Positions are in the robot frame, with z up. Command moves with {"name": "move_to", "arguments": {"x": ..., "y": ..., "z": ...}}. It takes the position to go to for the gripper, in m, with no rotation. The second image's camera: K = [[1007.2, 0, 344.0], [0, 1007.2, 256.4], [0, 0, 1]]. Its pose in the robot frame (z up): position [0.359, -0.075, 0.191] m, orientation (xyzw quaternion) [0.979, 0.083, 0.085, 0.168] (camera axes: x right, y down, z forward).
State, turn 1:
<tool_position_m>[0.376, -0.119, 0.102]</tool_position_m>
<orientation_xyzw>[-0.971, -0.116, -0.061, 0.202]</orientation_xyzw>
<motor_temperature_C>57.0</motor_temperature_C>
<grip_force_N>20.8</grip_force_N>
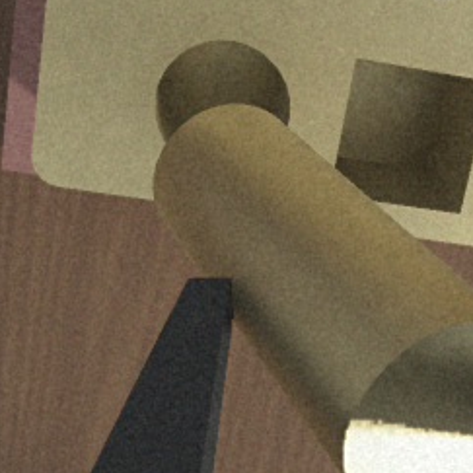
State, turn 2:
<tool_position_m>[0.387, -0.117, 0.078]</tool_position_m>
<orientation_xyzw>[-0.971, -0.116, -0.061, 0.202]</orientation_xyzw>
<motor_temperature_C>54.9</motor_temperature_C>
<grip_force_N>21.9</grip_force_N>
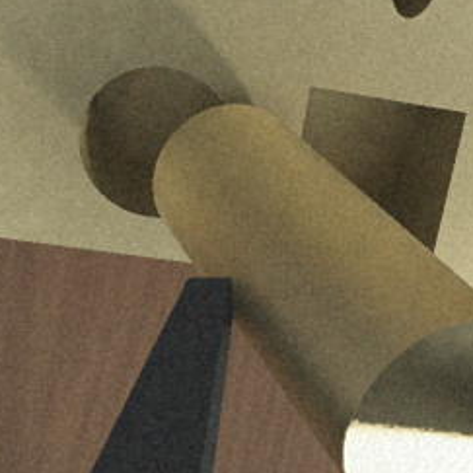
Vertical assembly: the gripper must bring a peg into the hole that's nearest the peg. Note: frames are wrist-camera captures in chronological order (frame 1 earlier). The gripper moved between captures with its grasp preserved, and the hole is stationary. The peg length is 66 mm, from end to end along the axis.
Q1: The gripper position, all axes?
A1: [0.387, -0.117, 0.078]
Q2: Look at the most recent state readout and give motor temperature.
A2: 54.9 C
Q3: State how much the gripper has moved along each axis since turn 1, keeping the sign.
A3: [0.011, 0.002, -0.024]
